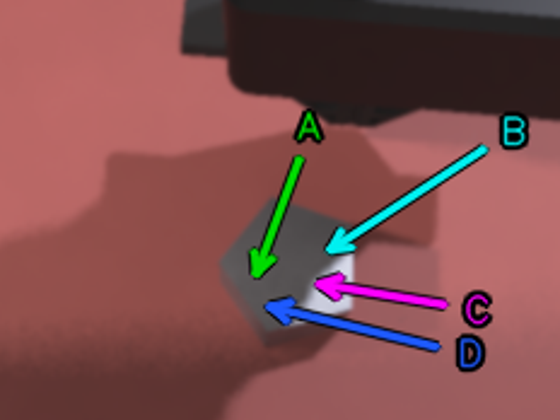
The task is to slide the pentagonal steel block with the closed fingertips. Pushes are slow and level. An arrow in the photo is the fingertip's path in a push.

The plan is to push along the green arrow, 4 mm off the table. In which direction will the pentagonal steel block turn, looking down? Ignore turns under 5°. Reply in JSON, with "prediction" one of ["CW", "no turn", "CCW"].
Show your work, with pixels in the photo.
The push goes from (299, 159) to (256, 273).
In the photo, it goes mostly down.
The center of mass is at (290, 274). Projected to the push's height, it's at (289, 281).
The push's line passes left of the center of mass.
Pushing down, left of the center of mass, turns it counterclockwise.
Answer: {"prediction": "CCW"}
